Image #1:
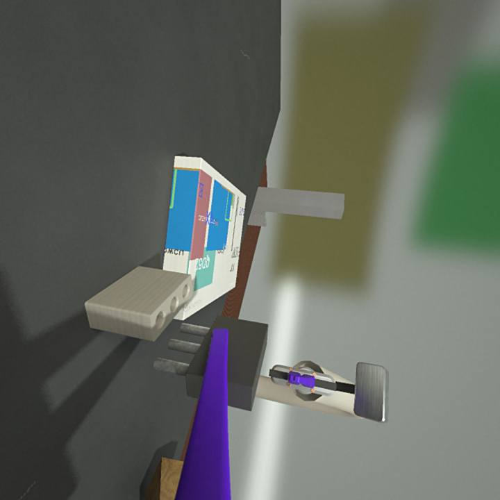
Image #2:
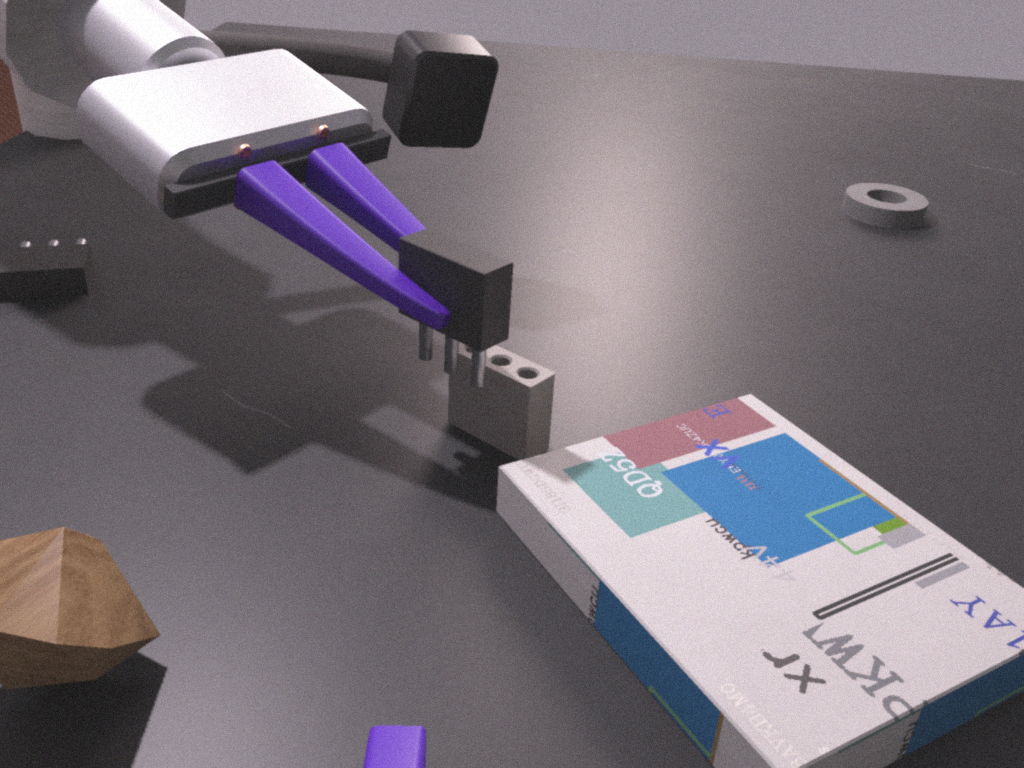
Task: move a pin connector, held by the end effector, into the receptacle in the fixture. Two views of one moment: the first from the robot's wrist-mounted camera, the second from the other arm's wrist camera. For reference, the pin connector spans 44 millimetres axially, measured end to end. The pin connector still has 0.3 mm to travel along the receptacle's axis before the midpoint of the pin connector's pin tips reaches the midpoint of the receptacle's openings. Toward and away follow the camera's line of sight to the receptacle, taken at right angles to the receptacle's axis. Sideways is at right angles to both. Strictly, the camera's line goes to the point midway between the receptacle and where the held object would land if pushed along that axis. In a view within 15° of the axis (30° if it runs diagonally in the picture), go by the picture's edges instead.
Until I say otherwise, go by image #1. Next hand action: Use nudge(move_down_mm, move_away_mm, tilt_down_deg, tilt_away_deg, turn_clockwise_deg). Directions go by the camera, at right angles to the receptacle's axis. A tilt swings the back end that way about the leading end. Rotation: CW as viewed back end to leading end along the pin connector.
nudge(-17.7, -6.8, 1, 0, 0)
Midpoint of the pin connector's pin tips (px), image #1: (170, 343)
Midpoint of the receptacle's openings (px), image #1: (174, 304)
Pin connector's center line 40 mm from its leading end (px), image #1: (253, 360)
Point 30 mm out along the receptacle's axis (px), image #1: (235, 315)
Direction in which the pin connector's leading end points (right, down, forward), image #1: [-0.98, -0.12, 0.19]
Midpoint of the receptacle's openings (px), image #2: (501, 360)
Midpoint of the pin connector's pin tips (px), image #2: (450, 370)
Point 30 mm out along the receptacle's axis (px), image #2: (505, 280)
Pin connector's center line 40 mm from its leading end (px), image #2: (454, 260)
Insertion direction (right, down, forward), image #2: [-0.05, 0.86, 0.51]
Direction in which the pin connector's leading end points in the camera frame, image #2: [-0.06, 0.86, 0.51]
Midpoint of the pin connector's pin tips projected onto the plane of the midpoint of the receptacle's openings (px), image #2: (450, 371)
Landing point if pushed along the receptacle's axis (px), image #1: (169, 343)
